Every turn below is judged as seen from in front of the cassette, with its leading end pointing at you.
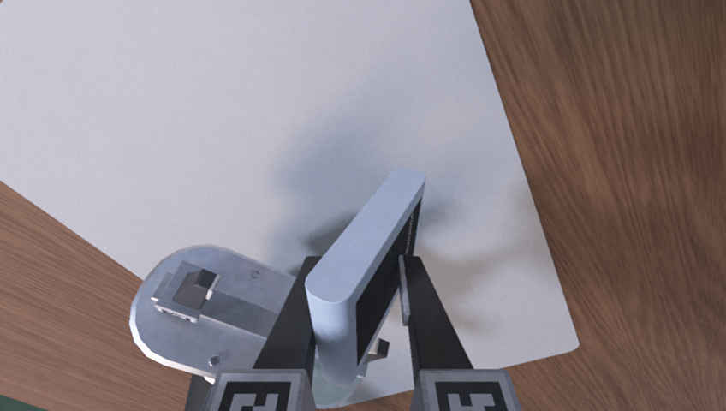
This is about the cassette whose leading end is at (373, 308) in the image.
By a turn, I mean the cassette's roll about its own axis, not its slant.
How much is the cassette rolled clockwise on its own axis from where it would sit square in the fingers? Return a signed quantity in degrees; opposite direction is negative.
-28
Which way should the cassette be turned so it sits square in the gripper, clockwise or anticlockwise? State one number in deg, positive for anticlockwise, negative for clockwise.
-28
